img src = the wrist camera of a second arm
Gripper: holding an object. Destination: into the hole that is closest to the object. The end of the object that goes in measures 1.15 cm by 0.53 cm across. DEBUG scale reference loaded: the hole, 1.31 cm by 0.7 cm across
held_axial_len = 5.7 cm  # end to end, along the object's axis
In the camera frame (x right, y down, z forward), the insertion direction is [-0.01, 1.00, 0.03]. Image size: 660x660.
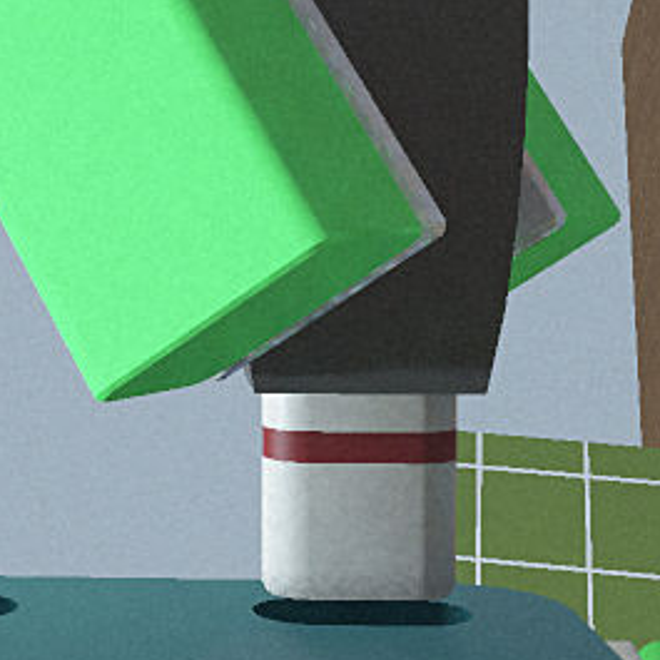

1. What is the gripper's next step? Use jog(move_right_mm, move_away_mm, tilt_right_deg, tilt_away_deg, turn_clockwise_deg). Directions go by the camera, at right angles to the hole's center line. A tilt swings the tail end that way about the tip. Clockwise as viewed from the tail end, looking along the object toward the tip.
jog(0.2, 0.0, 0, 0, 0)

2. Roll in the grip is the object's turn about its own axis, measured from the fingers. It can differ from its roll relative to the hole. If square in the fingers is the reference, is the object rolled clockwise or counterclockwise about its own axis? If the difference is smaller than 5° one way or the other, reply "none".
Counterclockwise

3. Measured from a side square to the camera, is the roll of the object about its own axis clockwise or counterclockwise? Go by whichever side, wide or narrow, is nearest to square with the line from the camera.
Counterclockwise

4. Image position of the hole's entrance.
(361, 611)

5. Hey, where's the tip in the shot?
(358, 590)

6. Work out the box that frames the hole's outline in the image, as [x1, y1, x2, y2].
[252, 597, 472, 626]

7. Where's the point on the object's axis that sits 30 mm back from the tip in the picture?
(362, 89)

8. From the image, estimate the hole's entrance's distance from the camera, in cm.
11.7 cm

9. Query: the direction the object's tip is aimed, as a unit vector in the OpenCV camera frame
[0.00, 1.00, 0.03]

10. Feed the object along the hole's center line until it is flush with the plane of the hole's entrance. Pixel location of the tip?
(358, 611)

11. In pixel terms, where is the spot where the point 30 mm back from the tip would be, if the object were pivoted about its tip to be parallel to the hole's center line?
(364, 89)
